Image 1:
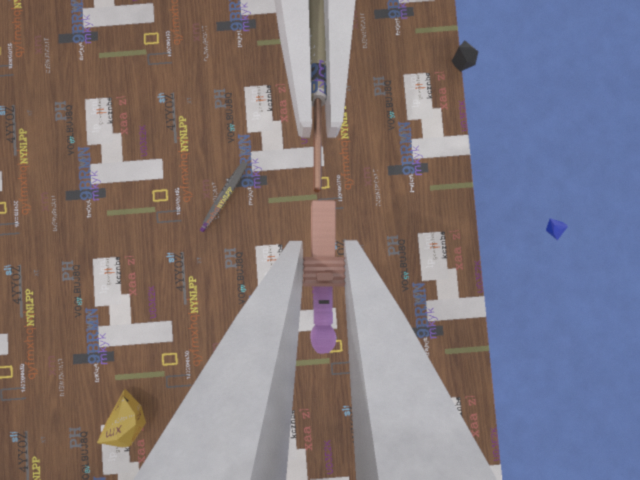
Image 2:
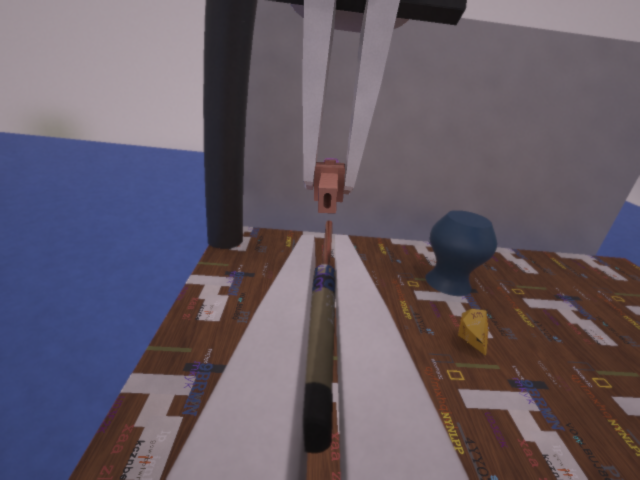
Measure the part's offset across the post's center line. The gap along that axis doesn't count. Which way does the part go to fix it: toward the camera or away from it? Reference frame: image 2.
Away from the camera, 8.6 mm.
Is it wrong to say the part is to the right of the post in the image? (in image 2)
Yes
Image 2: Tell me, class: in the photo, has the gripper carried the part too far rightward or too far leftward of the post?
It has carried it too far leftward.
